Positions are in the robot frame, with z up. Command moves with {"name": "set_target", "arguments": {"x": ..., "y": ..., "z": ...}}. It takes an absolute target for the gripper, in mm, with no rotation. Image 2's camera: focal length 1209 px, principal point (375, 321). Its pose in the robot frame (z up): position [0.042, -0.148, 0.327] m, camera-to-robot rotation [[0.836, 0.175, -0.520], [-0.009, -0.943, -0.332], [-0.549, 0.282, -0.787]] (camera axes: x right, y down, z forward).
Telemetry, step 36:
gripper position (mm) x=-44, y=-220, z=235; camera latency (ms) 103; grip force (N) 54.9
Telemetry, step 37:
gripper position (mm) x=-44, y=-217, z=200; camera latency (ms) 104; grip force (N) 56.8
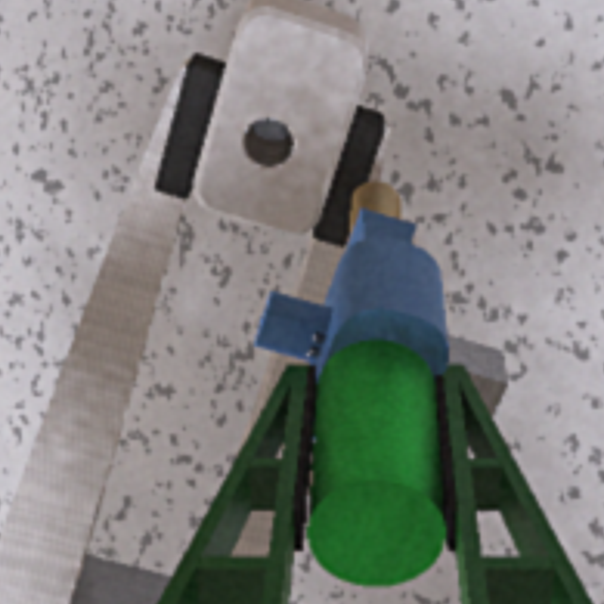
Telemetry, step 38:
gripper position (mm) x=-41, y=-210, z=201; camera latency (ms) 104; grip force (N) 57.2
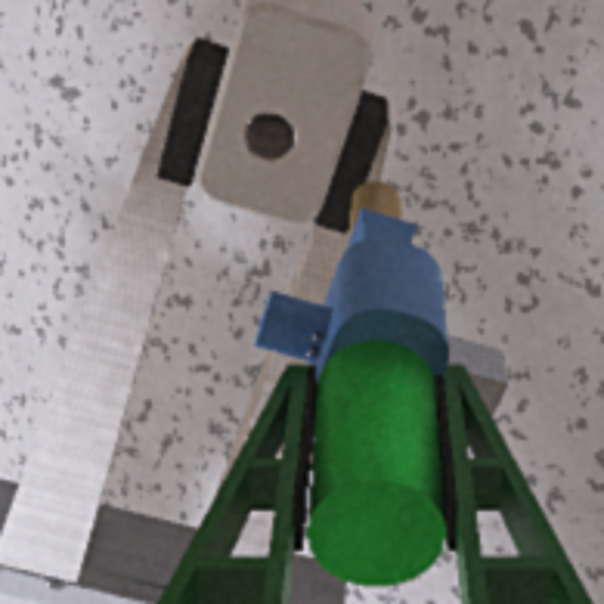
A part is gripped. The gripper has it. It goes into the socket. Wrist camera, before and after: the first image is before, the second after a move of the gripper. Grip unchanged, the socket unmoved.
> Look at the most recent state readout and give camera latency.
104 ms
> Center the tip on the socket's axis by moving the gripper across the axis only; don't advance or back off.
{"name": "set_target", "arguments": {"x": -56, "y": -202, "z": 213}}
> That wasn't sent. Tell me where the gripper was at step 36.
x=-44, y=-220, z=235
